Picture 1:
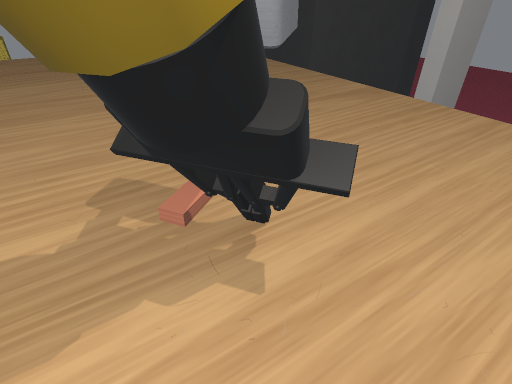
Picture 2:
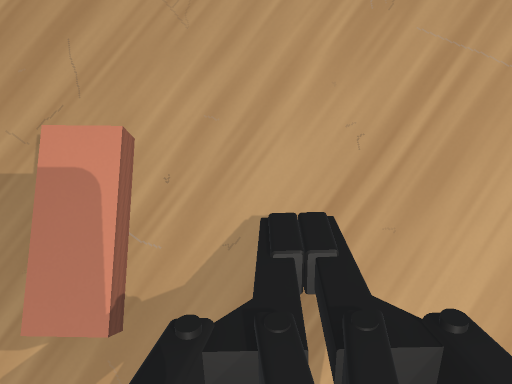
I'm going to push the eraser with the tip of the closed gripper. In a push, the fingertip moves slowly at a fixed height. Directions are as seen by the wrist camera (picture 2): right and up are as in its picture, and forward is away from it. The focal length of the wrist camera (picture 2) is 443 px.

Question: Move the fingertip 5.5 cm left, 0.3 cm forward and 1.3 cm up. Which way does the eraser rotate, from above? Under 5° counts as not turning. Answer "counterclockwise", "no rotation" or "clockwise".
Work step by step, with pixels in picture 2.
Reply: The push goes from [297, 231] to [94, 181].
In picture 2, it goes mostly left.
The center of mass is at [82, 228].
The push's line passes above the center of mass.
Pushing left, above the center of mass, turns it counterclockwise.
Answer: counterclockwise

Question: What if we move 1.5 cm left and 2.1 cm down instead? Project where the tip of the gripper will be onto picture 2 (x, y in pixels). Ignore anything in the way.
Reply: [239, 311]

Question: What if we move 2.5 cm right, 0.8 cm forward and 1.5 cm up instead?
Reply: [381, 177]
